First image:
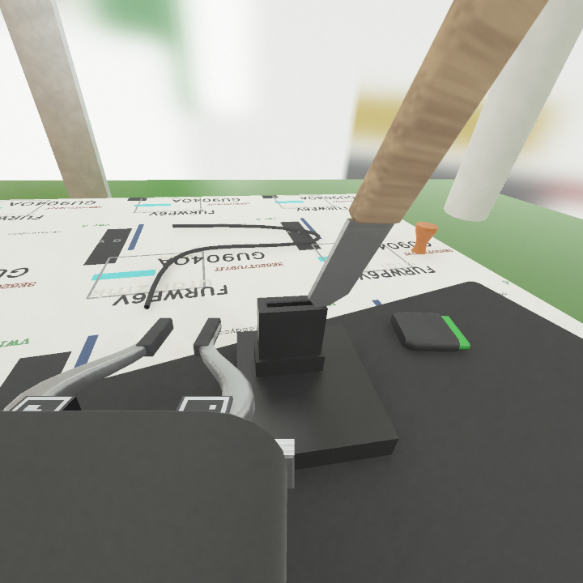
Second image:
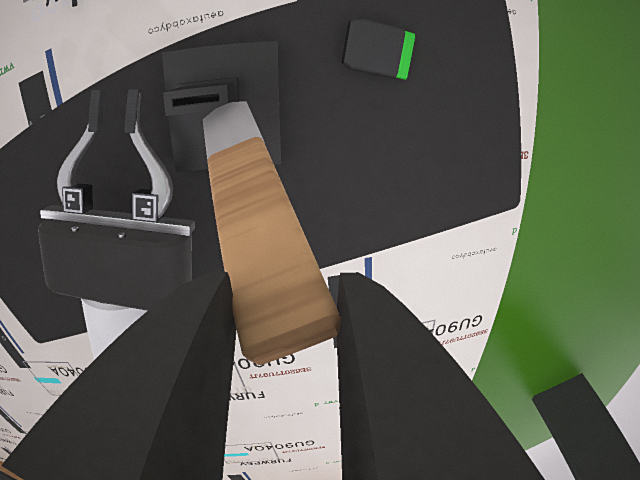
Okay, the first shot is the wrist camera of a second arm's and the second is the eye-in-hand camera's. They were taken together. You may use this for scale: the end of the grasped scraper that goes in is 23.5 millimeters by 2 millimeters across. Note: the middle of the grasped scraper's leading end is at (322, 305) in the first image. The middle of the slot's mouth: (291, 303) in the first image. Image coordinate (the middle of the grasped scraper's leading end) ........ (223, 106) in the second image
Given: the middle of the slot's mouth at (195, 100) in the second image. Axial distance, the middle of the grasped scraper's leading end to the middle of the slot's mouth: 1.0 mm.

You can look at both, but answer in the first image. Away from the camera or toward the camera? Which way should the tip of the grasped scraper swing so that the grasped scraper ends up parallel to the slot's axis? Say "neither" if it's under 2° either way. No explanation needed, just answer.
toward
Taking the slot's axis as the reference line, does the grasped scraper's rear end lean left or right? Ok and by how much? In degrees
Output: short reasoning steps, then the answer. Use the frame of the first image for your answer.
Tip at (322, 305)
50 mm back along its center line: (370, 223)
If it were straight, that would be at (336, 206)
The difference has a component of 33.6 px right
At about 2.55 px/mm, that's 33.6 / 2.55 = 13.2 mm
Its rear end leans asin(13.2 / 50) = 15° that way, so its tip points left
Answer: 15° right
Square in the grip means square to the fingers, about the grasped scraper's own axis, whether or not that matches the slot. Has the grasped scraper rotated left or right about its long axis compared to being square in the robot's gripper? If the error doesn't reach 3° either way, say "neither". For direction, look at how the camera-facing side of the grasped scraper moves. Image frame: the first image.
right
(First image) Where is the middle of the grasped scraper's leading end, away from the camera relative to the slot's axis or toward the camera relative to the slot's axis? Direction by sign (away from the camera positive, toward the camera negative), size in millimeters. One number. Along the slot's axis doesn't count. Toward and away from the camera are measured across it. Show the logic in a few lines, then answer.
The first image: tip at (322, 305), slot at (291, 303)
The second image: tip at (223, 106), slot at (195, 100)
Let g be the gap along the axis, d the offset away from the first image's camera, and s the offset to the right in the first image
s ≈ 15.5 mm
In the first image it looks 0.0 mm out along the axis: 0.81 g + 0.58 d - 0.04 s = 0.0
In the second image it looks 9.9 mm across the axis (down is positive): -0.79 d + 0.62 s = 9.9
Solving: g = 1.0 mm, d = -0.4 mm
Answer: -0.4
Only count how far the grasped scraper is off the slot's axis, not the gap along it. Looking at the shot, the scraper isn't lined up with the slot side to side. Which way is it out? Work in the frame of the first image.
Right
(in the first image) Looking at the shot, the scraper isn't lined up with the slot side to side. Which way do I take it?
Left
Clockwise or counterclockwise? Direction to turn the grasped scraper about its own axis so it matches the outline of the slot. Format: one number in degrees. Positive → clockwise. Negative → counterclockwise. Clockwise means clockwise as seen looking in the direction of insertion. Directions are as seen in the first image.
16
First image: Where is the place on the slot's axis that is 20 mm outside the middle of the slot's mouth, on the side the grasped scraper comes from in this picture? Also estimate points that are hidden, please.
(294, 268)
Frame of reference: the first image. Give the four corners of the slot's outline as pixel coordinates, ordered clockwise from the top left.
(266, 302), (314, 300), (316, 304), (267, 306)
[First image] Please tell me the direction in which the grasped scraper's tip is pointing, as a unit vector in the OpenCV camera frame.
[-0.29, 0.66, 0.69]
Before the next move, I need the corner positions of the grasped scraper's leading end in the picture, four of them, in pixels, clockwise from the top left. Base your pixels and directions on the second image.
(215, 108), (230, 102), (231, 103), (216, 110)
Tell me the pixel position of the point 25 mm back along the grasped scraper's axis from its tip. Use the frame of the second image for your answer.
(228, 125)
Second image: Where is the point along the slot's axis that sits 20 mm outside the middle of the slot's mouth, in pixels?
(186, 105)
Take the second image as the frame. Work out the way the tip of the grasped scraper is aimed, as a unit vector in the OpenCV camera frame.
[-0.30, -0.69, 0.66]
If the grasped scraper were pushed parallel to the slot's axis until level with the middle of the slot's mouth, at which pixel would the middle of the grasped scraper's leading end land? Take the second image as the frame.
(223, 106)
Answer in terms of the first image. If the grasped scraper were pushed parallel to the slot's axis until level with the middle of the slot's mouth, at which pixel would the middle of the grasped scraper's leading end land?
(322, 307)
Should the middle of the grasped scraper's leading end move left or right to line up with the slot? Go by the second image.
left
